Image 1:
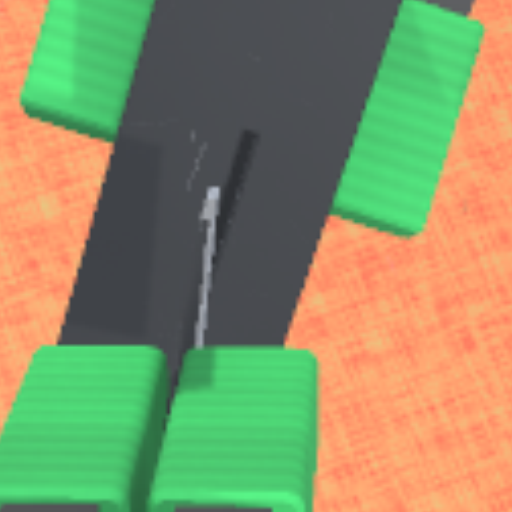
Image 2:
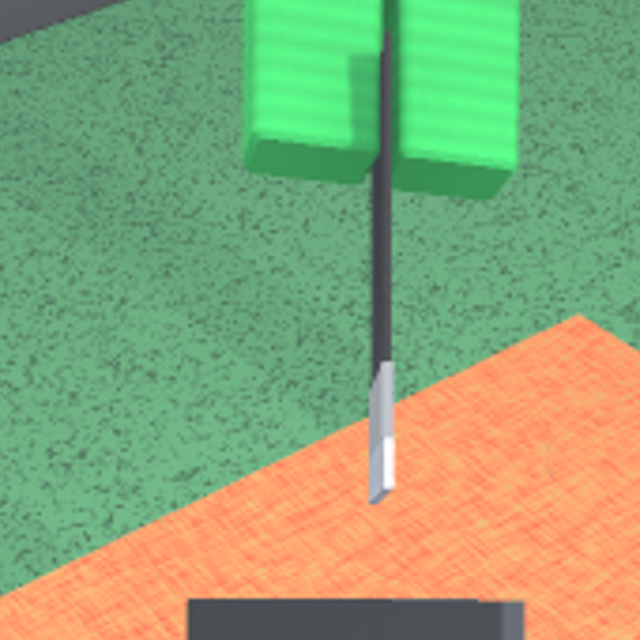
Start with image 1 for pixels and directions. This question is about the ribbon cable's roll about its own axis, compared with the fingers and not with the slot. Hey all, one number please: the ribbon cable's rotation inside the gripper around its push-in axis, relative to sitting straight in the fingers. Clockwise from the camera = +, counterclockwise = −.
7°
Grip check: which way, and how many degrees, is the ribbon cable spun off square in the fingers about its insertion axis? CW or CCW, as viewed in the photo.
CW 7°
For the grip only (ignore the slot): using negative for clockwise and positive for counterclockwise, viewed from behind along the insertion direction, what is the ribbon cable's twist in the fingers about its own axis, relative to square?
-7°
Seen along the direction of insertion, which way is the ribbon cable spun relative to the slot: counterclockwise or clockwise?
It's spun counterclockwise.
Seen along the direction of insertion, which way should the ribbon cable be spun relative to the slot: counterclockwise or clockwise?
It should be spun clockwise.
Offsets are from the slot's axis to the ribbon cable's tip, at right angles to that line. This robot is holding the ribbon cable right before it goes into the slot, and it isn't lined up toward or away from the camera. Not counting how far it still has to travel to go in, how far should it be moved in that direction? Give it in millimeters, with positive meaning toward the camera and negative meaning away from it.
+3 mm
